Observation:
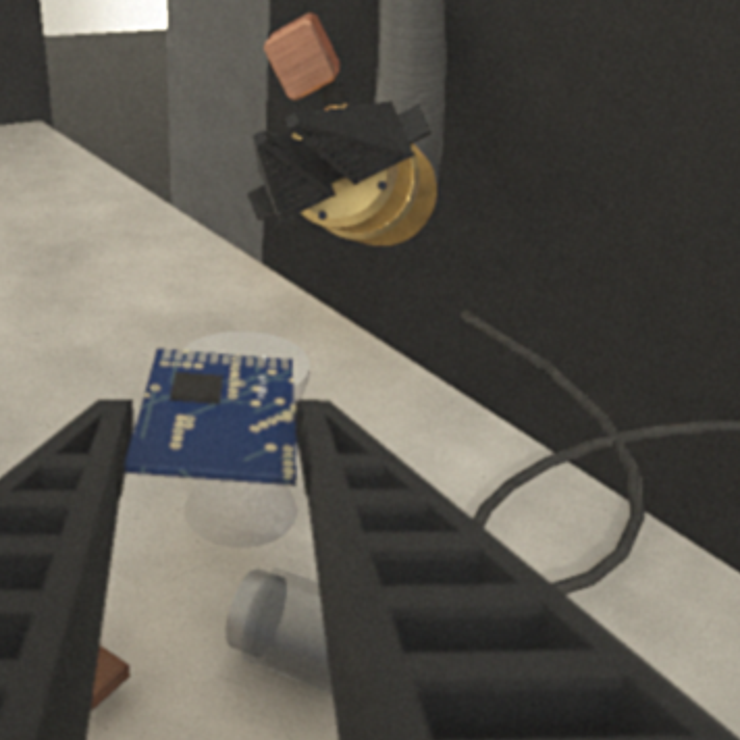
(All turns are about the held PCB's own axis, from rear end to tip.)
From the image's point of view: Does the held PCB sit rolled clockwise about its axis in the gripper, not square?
yes
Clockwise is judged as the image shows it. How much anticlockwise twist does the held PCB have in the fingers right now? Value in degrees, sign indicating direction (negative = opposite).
-3
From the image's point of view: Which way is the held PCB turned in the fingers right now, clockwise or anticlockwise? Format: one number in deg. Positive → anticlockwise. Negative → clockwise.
-3
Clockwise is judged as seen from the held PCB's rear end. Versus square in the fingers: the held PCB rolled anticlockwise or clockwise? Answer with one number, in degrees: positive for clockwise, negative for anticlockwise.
3
